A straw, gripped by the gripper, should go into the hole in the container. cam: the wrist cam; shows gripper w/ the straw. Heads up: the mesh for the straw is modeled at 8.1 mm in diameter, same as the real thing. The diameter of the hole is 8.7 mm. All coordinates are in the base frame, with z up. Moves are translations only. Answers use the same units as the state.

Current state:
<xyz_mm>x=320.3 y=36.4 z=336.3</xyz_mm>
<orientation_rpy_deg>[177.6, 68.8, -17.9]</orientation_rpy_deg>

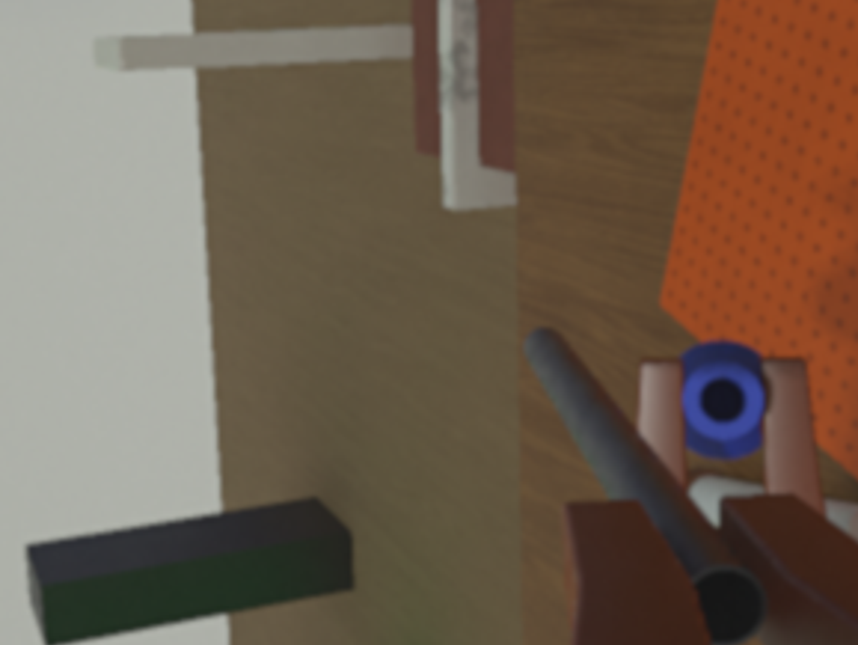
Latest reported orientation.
[177.6, 68.8, -17.9]

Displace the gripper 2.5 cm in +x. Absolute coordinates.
x=345.3 y=36.4 z=336.3
